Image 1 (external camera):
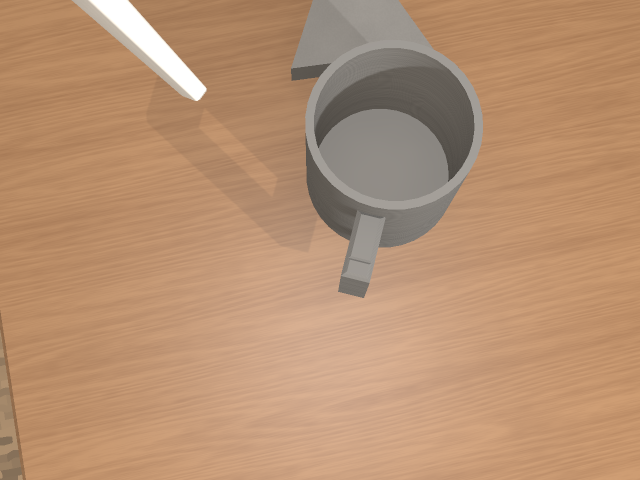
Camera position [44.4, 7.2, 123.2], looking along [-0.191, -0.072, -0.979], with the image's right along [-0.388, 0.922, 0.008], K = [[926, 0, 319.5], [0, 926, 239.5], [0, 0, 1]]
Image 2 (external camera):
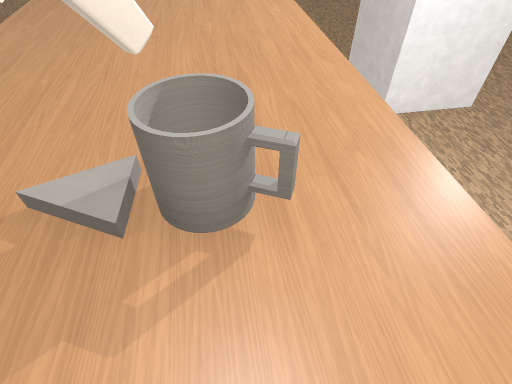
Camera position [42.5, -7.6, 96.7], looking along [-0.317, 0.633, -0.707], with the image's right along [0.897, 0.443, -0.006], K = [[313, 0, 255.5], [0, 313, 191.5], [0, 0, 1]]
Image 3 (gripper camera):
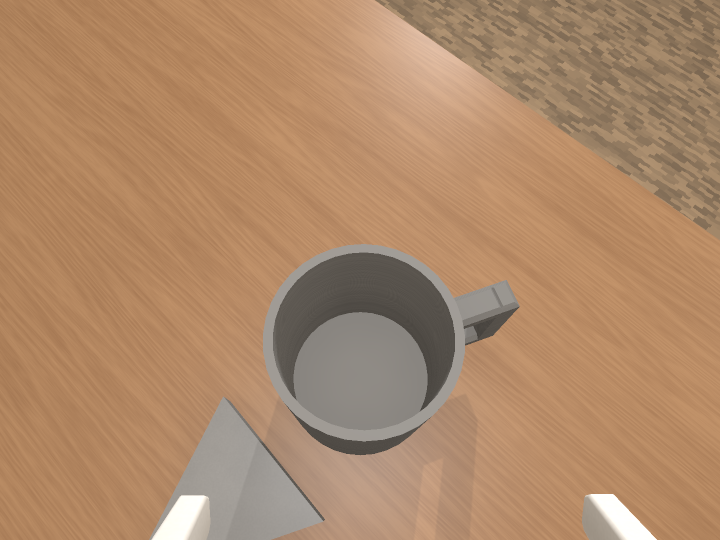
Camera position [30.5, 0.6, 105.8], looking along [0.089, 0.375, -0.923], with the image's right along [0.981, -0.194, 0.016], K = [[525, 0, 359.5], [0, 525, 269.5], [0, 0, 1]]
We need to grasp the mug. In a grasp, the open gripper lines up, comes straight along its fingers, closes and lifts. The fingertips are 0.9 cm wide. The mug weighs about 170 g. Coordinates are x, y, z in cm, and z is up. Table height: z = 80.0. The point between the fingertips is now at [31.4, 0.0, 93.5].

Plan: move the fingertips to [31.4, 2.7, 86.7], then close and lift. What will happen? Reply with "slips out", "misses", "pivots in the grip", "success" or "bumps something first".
slips out

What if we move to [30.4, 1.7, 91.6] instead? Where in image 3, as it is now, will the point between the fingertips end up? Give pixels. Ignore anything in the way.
[342, 442]
